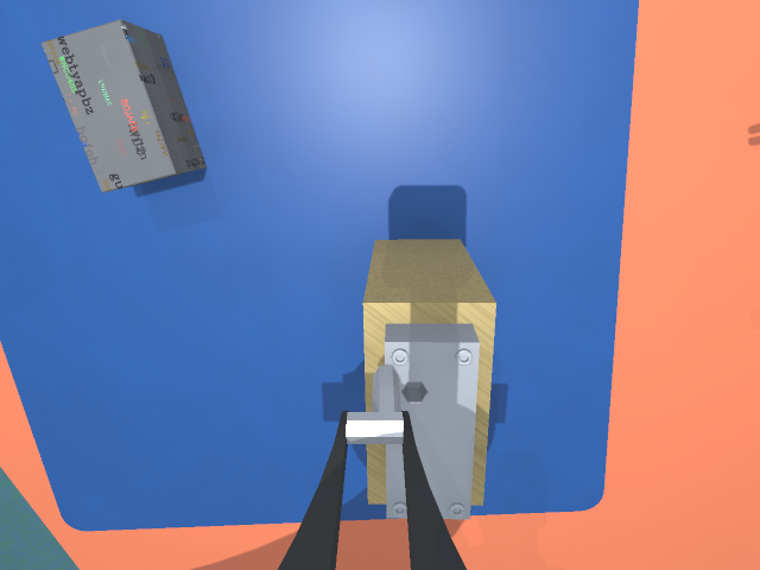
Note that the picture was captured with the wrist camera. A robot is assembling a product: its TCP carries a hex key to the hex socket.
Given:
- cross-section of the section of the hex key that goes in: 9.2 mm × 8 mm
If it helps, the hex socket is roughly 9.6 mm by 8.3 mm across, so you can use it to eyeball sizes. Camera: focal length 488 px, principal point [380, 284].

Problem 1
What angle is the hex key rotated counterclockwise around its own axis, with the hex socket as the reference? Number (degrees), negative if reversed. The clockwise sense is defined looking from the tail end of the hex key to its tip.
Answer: -1
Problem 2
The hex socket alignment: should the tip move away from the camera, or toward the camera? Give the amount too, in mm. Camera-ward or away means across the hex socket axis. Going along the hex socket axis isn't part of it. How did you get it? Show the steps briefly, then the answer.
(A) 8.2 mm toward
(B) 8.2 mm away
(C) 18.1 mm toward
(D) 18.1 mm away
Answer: Tip at [385, 375], hex socket at [414, 392]
Gap along the axis ≈ 1.5 mm
Pushed straight in, it lands at [385, 373]
Its miss has a component of 19.8 px toward the camera
Scale that way ≈ 2.41 px/mm
Offset = 19.8 / 2.41 = 8.2 mm
=> B
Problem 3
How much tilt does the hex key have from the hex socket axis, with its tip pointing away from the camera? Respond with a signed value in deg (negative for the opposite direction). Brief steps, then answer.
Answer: If it were straight, the hex key would be seen about 28° from end-on
It's seen about 27° from end-on
Its tail end leans 28 - 27 = 1° toward the camera, so its tip points away from the camera
=> 1
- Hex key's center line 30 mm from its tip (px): [386, 420]
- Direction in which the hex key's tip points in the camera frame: [0.00, -0.29, 0.96]
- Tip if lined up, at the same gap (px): [414, 394]
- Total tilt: 2°
